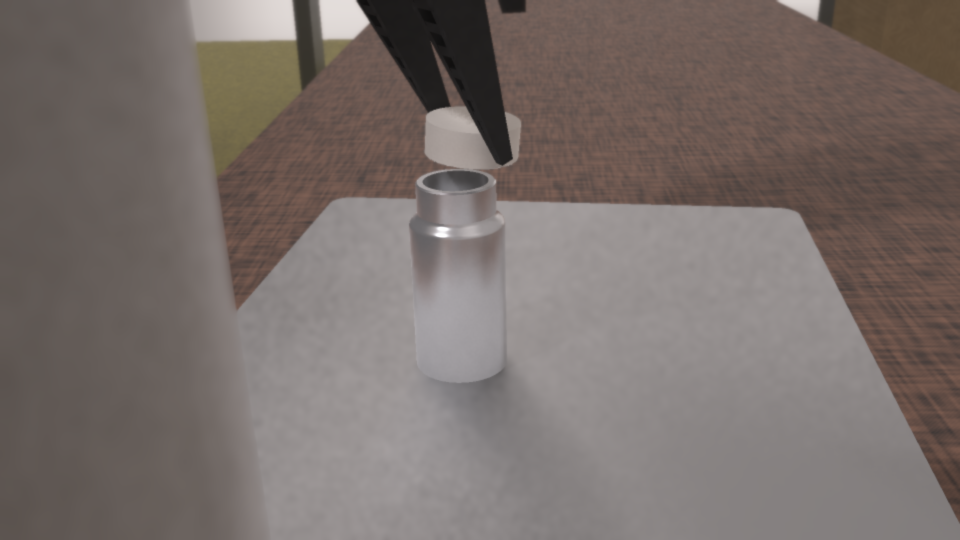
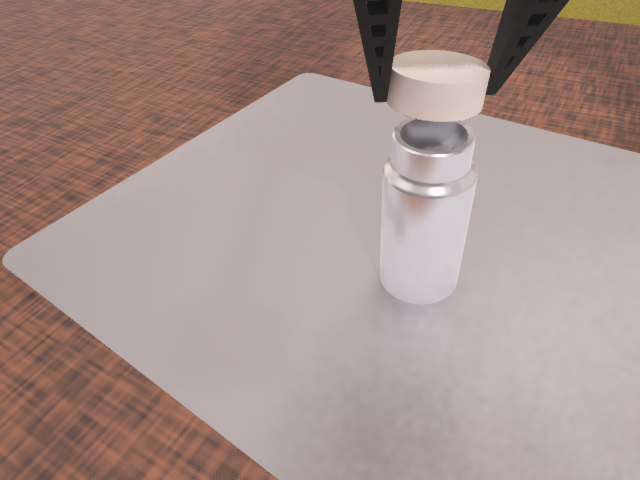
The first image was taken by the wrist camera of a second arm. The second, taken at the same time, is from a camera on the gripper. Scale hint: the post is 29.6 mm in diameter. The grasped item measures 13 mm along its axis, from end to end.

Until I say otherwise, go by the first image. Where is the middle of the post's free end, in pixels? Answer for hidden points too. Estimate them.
(455, 180)

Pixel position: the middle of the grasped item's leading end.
(471, 154)

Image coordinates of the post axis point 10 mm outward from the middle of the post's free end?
(454, 154)

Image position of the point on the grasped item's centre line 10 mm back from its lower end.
(473, 127)

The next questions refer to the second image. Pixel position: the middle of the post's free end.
(433, 133)

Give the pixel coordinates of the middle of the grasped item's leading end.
(433, 102)

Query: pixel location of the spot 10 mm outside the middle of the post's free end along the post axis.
(436, 107)

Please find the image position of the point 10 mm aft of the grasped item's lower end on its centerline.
(437, 74)

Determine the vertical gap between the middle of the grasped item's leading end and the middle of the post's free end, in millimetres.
8.9 mm

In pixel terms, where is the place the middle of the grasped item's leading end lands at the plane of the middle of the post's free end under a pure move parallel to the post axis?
(431, 124)

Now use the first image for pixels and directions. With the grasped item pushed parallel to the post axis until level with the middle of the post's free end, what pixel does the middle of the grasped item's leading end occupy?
(472, 177)

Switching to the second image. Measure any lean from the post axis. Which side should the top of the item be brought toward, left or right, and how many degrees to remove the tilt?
Left, 3°

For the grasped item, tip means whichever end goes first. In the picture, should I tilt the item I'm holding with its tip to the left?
No

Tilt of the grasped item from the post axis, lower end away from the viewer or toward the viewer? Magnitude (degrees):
Toward, 4 degrees

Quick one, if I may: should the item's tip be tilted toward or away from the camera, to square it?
Away

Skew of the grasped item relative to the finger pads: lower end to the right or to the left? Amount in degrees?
Left, 4 degrees

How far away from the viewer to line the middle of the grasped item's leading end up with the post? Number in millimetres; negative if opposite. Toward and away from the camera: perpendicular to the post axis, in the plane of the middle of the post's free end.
-6.6

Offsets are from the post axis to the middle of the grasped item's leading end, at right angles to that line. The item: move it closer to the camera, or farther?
Closer

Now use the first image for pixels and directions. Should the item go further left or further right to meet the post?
left

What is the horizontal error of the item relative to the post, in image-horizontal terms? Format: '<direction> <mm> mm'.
right 6.1 mm

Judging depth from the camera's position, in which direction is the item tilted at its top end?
Toward the camera's position

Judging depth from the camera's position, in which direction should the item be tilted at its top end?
Away from the camera's position
